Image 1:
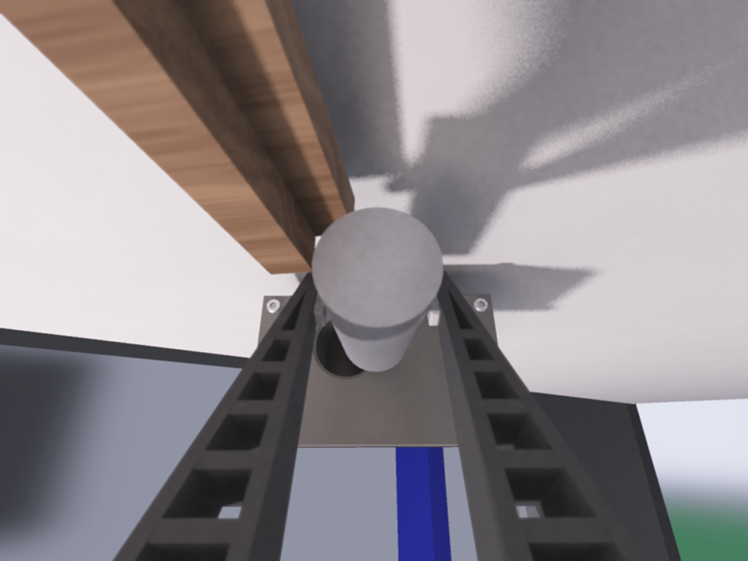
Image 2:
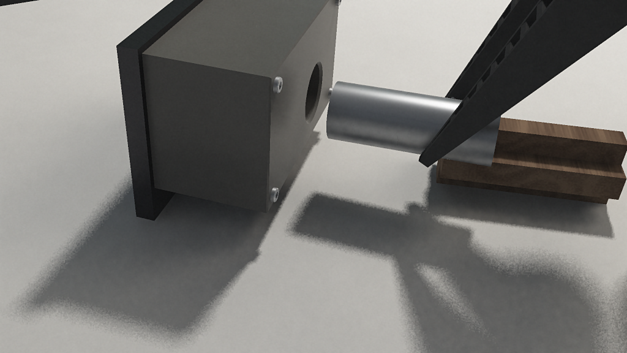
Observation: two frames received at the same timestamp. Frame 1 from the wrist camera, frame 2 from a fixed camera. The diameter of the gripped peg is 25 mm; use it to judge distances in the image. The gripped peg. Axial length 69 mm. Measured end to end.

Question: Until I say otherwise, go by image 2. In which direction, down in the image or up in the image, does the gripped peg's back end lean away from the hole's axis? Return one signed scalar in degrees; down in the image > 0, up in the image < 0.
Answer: -1.5
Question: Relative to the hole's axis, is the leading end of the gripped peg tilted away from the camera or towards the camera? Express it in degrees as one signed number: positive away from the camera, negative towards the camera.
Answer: 1.3
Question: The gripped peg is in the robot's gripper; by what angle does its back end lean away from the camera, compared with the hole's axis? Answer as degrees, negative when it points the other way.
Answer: -1.3
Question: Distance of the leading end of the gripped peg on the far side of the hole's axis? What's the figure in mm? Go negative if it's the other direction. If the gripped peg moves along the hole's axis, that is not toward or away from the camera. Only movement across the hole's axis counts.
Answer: -10.6
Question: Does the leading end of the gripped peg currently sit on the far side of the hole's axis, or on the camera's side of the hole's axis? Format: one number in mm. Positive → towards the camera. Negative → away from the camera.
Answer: 10.6
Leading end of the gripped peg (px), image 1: [375, 337]
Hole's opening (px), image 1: [346, 344]
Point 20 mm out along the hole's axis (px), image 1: [342, 331]
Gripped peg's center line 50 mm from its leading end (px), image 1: [376, 294]
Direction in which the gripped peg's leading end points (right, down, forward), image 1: [0.00, 0.36, 0.93]
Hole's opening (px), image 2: [314, 92]
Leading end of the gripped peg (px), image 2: [333, 110]
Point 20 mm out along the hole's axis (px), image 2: [357, 101]
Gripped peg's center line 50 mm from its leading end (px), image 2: [450, 129]
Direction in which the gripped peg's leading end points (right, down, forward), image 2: [-0.96, -0.18, 0.22]
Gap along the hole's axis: 12.3 mm
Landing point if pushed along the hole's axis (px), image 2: [306, 104]
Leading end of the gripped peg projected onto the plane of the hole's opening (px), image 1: [375, 344]
